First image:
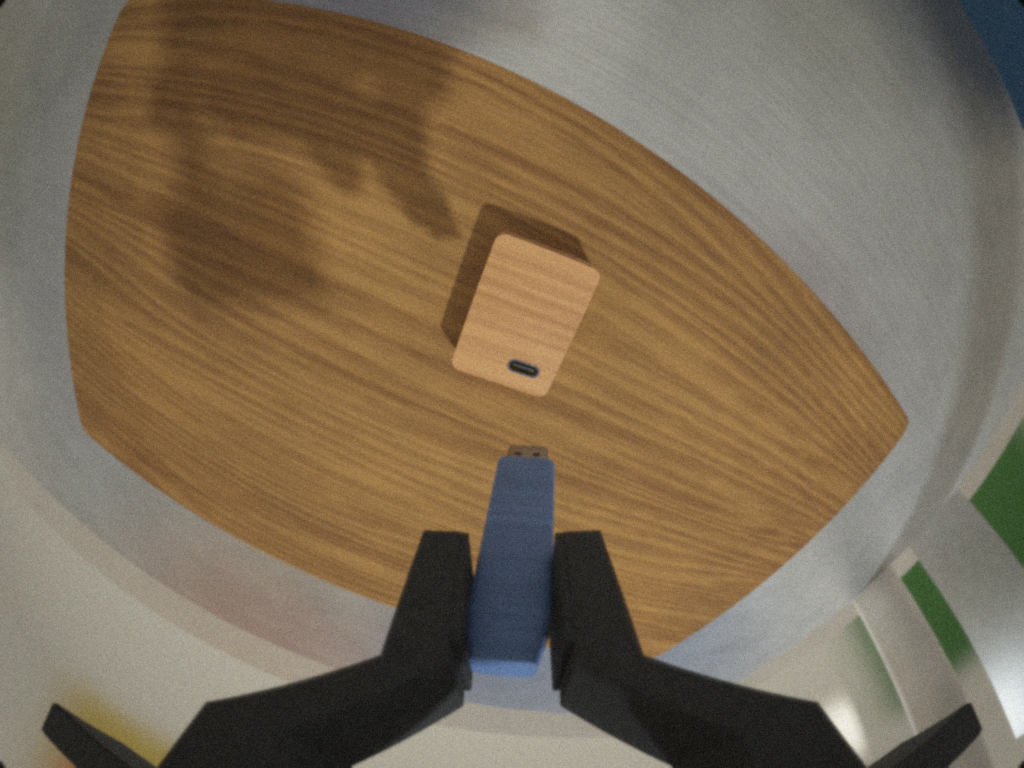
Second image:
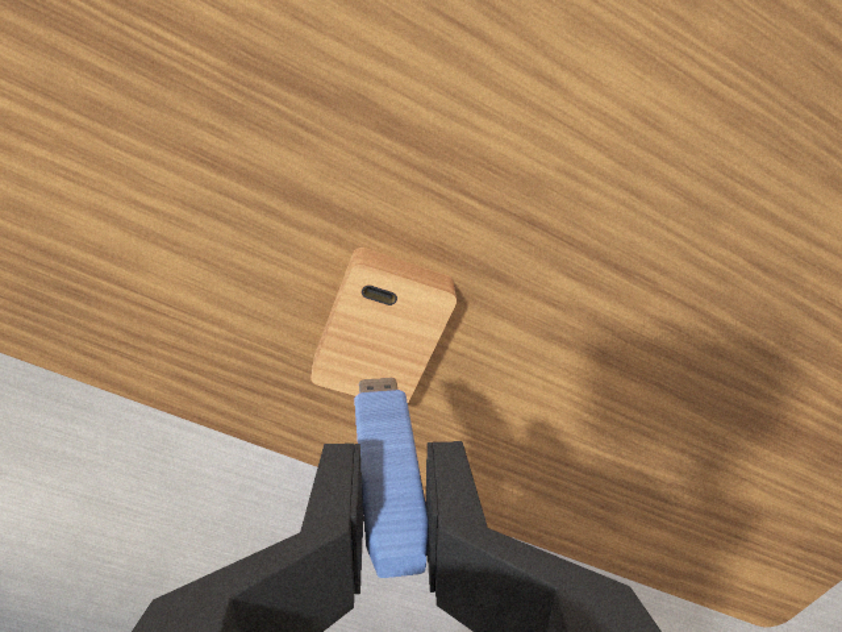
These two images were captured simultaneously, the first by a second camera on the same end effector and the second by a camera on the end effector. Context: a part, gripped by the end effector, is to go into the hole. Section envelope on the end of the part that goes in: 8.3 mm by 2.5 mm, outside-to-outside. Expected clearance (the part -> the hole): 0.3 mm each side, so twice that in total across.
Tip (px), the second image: (377, 382)
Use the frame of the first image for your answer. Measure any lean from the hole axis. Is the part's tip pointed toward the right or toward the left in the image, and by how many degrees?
Toward the right, 5°
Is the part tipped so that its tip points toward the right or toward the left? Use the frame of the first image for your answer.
Its tip points toward the right.
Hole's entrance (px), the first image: (523, 368)
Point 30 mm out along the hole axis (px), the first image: (527, 426)
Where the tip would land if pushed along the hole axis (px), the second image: (379, 295)
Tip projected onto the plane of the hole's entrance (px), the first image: (523, 369)
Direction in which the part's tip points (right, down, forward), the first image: [0.09, -0.43, 0.90]
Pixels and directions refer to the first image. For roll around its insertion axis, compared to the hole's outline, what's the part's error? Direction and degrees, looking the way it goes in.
Counterclockwise 21°
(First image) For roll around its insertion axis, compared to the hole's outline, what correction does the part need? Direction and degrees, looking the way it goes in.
Clockwise 21°
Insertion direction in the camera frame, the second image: [-0.04, -0.52, 0.85]
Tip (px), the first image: (528, 449)
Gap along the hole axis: 38.4 mm
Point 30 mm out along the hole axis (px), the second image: (377, 360)
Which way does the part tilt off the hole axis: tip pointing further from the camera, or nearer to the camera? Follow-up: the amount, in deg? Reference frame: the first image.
Further, 2°
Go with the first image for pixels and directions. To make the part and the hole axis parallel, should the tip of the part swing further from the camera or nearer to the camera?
Nearer
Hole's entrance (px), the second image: (379, 295)
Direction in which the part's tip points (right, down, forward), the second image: [-0.14, -0.55, 0.83]
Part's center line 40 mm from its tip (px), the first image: (508, 622)
